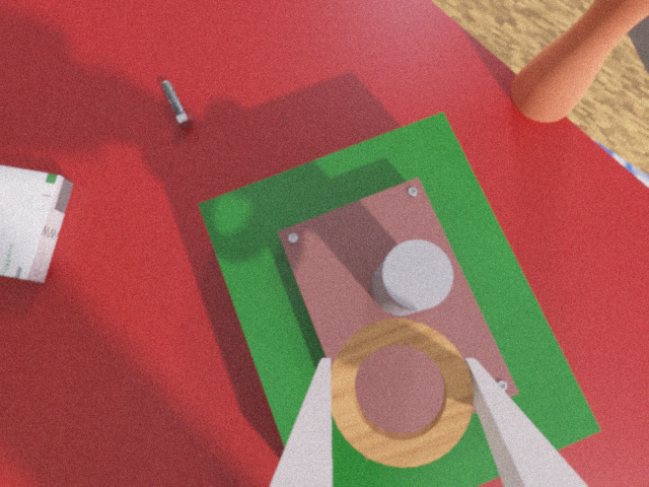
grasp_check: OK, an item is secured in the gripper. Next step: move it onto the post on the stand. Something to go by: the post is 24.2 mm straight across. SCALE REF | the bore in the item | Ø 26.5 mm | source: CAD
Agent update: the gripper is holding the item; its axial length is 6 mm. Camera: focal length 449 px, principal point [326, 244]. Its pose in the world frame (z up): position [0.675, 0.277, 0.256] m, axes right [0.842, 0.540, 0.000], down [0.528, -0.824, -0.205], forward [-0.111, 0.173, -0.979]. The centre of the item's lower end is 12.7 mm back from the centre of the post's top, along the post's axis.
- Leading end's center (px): [398, 387]
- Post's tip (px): [417, 274]
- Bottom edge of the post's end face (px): [419, 309]
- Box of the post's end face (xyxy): [382, 239, 453, 309]
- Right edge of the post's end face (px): [453, 274]
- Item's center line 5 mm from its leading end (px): [399, 391]
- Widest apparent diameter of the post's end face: 72 px
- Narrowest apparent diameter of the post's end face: 68 px
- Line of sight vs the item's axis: 12 degrees
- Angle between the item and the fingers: 33 degrees
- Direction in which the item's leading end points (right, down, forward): [0.14, 0.10, 0.99]
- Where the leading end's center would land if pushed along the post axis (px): [392, 383]
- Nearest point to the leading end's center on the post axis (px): [425, 268]
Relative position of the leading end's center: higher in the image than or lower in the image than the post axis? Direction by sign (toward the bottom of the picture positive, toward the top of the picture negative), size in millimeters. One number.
36
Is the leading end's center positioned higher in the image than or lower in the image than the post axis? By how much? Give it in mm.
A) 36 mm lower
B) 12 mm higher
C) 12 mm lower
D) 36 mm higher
A
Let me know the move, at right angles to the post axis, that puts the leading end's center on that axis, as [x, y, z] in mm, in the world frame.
[-11.2, 35.6, 0.0]
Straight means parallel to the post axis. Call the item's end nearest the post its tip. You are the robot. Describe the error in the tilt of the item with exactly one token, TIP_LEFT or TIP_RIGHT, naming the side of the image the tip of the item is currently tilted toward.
TIP_RIGHT
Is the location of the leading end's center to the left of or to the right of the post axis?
Left
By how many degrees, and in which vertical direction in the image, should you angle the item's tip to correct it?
6° down
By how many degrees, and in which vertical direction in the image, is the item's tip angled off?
6° up
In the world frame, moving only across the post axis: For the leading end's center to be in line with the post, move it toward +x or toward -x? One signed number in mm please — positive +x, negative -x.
-11
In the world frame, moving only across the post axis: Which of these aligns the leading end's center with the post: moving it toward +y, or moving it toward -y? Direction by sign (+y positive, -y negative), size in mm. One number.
36
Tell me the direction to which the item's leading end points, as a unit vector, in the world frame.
[0.06, 0.17, -0.98]
